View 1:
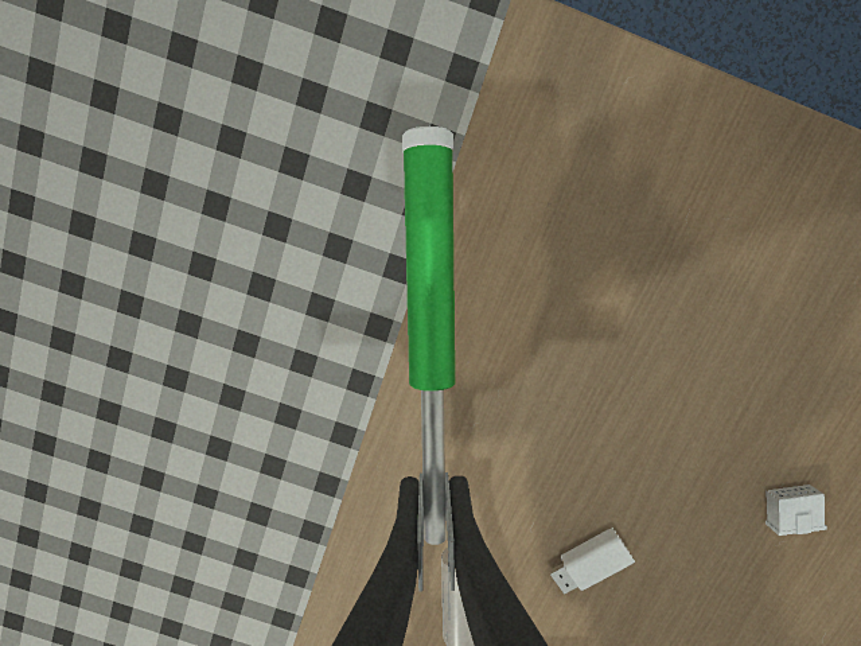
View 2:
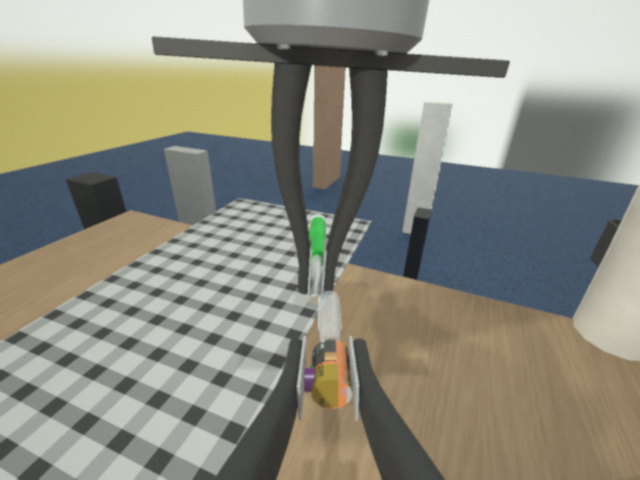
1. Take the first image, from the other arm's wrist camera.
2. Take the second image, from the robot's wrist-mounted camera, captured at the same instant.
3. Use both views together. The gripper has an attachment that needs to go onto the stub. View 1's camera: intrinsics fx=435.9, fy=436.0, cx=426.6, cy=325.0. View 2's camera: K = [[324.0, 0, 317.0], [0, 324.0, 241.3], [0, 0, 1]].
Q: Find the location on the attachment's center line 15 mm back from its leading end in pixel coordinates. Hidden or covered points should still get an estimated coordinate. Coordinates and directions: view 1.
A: (460, 604)
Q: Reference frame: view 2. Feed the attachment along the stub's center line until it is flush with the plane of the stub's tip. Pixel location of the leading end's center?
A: (329, 295)
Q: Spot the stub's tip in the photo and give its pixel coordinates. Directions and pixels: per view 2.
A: (315, 300)
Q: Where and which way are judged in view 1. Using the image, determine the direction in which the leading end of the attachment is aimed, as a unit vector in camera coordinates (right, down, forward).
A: [-0.02, -0.99, -0.12]
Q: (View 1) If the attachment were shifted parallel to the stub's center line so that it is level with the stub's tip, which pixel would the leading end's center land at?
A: (460, 545)
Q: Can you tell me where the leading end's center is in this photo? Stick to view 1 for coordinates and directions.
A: (460, 555)
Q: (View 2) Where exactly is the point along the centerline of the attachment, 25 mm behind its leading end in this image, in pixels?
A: (330, 332)
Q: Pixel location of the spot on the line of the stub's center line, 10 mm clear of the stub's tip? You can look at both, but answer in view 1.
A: (435, 571)
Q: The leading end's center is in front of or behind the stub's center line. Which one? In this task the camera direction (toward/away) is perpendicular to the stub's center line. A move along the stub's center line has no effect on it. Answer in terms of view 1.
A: In front
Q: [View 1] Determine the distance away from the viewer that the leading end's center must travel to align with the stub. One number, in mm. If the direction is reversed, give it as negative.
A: 3
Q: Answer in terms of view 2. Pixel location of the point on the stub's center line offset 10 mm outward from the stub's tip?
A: (314, 312)
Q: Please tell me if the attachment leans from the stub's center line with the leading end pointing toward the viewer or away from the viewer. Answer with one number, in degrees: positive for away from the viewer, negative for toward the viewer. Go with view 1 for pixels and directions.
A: 0
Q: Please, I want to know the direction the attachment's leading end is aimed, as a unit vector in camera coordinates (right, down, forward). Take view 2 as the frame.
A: [0.02, -0.42, 0.91]
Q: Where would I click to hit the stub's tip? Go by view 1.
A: (435, 539)
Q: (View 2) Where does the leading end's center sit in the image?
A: (329, 299)
